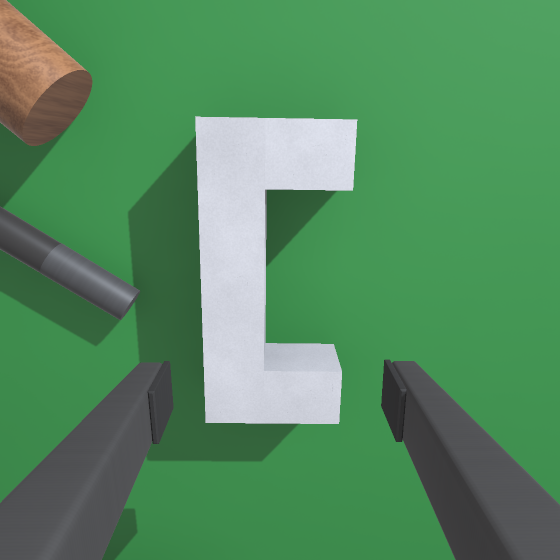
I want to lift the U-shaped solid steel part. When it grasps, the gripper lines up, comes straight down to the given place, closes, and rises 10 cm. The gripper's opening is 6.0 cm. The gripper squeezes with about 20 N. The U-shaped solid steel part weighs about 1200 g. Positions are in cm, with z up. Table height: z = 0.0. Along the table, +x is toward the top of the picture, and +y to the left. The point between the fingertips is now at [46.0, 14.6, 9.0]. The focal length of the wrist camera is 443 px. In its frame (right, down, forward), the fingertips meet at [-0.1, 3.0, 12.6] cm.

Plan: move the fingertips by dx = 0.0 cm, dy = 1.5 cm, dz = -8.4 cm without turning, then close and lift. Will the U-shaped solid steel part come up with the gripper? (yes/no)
yes

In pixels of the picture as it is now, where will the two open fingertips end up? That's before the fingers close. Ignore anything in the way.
[180, 294] and [309, 293]

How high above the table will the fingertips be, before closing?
0.6 cm

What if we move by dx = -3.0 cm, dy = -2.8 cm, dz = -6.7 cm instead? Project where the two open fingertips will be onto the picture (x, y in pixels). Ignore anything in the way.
[271, 370] and [404, 369]

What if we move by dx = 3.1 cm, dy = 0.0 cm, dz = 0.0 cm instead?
[164, 280] and [389, 279]
